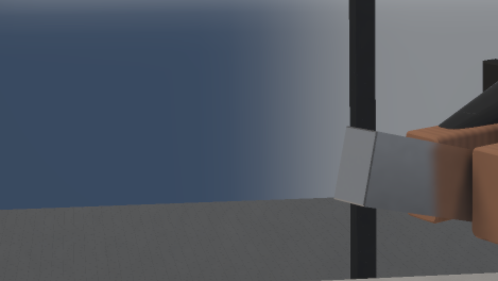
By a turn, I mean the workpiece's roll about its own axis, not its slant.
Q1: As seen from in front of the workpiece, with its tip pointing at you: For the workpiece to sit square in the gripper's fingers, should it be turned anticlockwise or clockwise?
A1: Clockwise
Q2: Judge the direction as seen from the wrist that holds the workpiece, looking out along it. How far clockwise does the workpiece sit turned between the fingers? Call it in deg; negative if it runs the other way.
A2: +3.0
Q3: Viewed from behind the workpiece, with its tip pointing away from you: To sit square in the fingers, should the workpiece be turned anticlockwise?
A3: Yes
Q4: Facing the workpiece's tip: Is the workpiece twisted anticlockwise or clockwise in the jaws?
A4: Anticlockwise
